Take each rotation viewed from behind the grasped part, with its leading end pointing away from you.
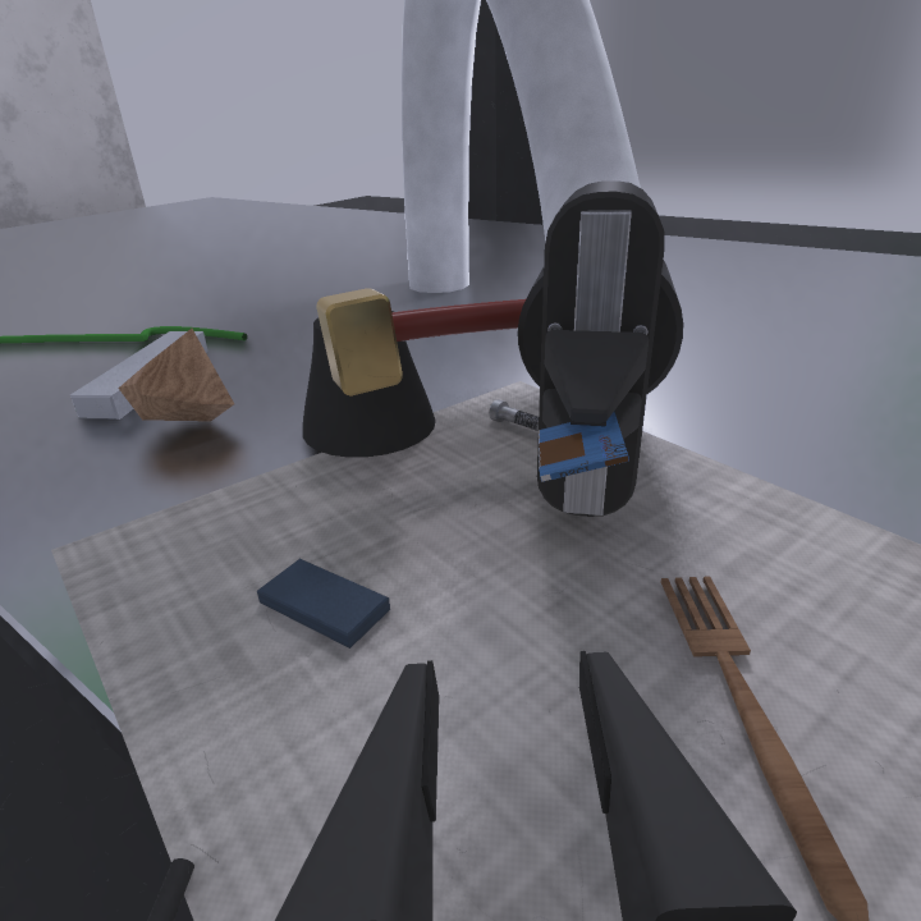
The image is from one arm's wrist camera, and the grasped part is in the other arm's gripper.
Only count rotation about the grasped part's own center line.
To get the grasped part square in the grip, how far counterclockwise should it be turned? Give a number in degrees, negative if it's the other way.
16.6
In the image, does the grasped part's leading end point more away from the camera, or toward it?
Toward
